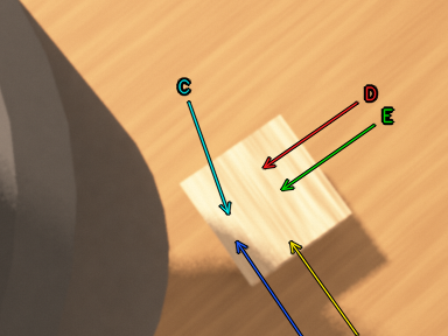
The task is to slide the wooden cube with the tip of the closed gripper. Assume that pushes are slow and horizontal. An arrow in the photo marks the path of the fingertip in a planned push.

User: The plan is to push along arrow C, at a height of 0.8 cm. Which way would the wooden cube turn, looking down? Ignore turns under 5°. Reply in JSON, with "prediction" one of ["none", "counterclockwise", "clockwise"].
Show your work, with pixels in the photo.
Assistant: The push goes from [188, 102] to [228, 213].
In the photo, it goes mostly down.
The center of mass is at [265, 207].
The push's line passes left of the center of mass.
Pushing down, left of the center of mass, turns it counterclockwise.
Answer: {"prediction": "counterclockwise"}
